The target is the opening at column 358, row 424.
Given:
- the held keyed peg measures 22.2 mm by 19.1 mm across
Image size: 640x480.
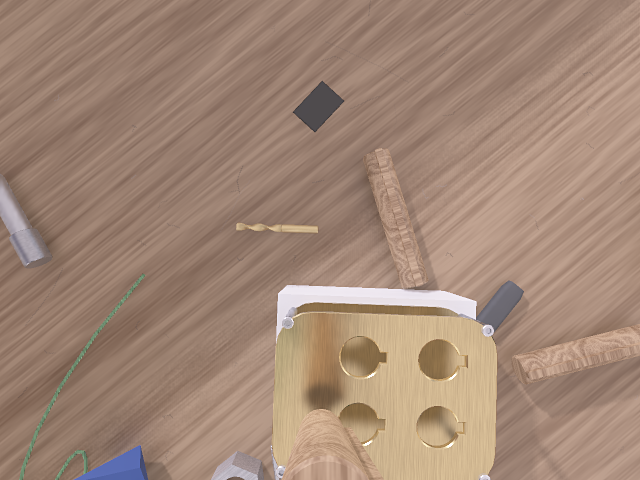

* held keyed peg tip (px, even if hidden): [321, 433]
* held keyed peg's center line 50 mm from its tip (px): [322, 460]
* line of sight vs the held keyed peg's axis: 8°
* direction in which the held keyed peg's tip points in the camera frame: [-0.01, 0.35, 0.94]
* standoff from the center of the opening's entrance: 17.7 mm
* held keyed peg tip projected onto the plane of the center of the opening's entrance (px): [321, 414]
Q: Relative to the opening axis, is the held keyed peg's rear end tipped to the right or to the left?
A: right
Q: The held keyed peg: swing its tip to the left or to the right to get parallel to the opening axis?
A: right
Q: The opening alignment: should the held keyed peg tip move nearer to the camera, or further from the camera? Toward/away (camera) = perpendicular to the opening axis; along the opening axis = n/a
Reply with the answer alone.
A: further
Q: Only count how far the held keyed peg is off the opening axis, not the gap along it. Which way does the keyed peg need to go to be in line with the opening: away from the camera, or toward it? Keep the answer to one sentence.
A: It needs to go away from the camera.
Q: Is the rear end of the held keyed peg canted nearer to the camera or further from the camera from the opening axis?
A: nearer
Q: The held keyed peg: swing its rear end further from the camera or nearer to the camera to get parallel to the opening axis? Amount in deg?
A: further, 18°
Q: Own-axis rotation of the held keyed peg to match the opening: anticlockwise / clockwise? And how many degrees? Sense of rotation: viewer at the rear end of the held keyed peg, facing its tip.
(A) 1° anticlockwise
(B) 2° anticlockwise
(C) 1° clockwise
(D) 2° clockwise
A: D
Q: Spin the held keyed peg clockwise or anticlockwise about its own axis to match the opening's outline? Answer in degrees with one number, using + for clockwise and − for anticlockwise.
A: 2
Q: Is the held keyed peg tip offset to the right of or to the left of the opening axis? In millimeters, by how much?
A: left, 17.0 mm
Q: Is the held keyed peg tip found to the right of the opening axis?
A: no
